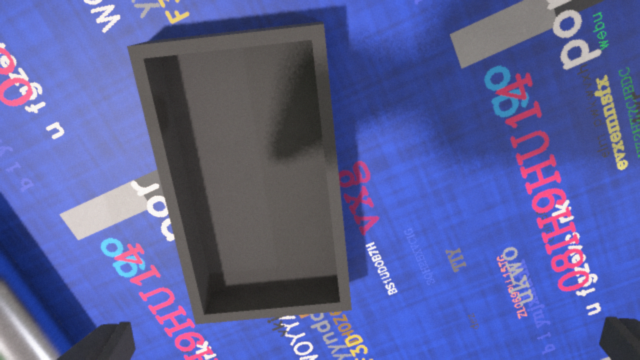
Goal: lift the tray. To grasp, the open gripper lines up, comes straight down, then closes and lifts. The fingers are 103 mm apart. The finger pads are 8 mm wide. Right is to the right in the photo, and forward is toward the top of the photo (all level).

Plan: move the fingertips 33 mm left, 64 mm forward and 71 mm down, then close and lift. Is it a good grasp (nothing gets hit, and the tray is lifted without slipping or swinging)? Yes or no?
No

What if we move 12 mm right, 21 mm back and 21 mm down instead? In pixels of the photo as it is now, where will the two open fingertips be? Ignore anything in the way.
(214, 343) and (584, 339)

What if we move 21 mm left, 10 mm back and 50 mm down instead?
(130, 258) and (446, 255)

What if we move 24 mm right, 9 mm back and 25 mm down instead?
(258, 299) and (629, 295)

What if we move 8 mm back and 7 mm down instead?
(149, 339) and (577, 335)

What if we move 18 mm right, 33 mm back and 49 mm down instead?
(253, 316) and (554, 313)

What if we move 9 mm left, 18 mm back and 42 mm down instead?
(162, 291) and (487, 288)

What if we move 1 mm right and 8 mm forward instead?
(132, 305) and (612, 300)
